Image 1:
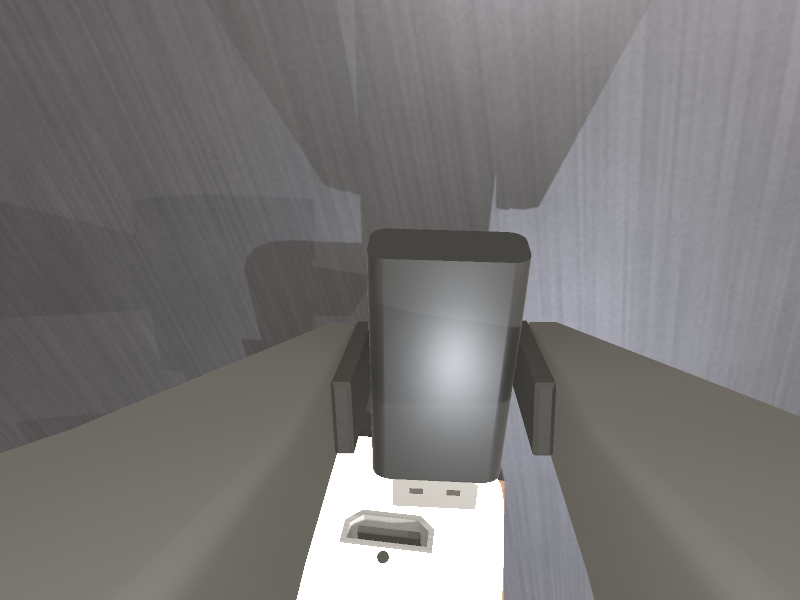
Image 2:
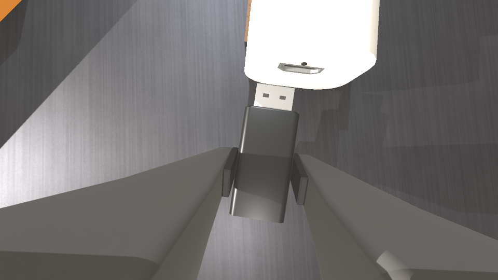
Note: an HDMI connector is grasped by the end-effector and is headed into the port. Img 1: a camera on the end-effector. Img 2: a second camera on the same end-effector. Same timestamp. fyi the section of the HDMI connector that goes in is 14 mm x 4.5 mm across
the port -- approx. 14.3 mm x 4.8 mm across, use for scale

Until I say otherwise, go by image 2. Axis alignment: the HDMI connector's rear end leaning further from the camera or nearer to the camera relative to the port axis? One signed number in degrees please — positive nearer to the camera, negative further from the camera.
-3.2

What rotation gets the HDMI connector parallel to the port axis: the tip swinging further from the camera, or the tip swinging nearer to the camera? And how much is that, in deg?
3.2° further

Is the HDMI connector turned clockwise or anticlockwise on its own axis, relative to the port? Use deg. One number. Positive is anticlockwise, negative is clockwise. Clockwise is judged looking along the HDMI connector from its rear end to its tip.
5.8

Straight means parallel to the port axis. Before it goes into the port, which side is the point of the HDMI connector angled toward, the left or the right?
It's angled toward the right.

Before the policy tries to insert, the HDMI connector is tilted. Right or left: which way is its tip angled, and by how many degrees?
Right, 3.4 degrees

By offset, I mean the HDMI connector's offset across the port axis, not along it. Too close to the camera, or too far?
Too far.

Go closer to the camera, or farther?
Closer.
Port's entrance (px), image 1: [388, 529]
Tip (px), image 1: [433, 497]
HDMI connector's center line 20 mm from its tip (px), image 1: [438, 413]
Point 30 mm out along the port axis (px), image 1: [375, 414]
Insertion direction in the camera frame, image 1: [0.05, 0.81, 0.59]
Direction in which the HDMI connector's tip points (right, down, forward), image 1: [-0.01, 0.84, 0.54]
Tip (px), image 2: [275, 86]
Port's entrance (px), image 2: [299, 69]
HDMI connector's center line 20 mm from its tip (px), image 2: [267, 138]
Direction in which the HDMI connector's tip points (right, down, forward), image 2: [0.15, -0.99, 0.01]
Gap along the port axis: 0.007 m
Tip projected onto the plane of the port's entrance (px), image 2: [277, 69]
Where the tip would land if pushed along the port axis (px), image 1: [434, 519]
